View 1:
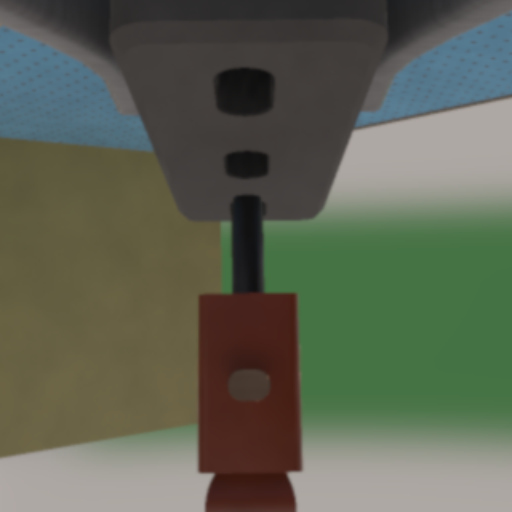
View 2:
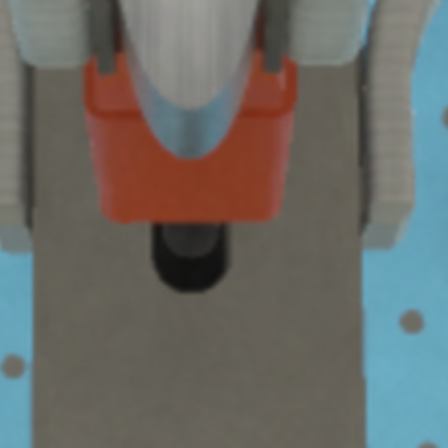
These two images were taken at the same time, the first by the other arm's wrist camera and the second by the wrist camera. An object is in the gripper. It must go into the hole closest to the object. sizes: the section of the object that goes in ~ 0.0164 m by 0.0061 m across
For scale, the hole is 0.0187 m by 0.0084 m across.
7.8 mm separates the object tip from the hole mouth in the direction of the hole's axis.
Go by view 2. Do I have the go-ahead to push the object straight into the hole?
Yes. It's lined up and straight, so guide it straight in.
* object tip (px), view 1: (247,203)
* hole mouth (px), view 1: (246,165)
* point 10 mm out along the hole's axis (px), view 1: (247,214)
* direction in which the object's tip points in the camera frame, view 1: [-0.01, -0.97, 0.26]
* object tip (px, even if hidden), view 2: (190,191)
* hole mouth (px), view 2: (190,212)
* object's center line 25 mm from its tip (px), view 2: (190,114)
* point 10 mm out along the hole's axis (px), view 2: (190,185)
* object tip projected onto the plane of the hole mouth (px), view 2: (190,212)
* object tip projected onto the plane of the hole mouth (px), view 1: (246,165)
